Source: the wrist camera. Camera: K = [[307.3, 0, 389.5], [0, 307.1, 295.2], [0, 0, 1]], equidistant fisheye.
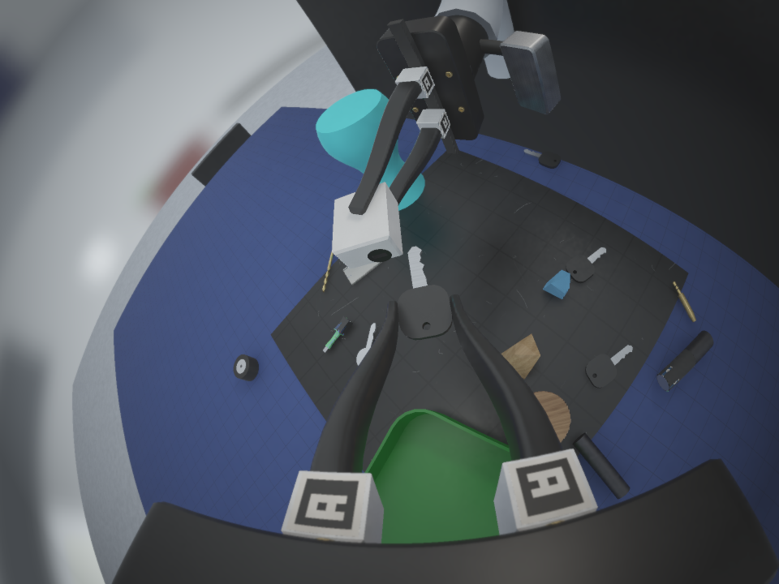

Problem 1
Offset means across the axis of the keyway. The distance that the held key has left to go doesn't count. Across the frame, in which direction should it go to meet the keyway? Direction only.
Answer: left
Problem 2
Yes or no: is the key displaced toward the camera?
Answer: Yes
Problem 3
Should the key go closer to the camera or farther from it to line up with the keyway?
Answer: Farther
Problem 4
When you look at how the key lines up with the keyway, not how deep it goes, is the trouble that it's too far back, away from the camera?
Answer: No
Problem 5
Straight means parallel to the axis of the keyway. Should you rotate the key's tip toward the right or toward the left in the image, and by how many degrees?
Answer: Toward the right, 2.3°
